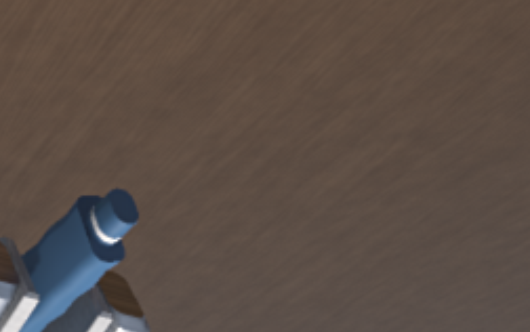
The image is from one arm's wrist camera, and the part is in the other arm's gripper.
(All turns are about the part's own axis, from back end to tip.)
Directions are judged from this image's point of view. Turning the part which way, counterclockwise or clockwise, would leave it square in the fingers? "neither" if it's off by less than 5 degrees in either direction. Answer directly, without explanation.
Clockwise
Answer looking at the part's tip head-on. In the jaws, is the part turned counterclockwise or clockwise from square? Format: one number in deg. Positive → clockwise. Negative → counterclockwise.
-15
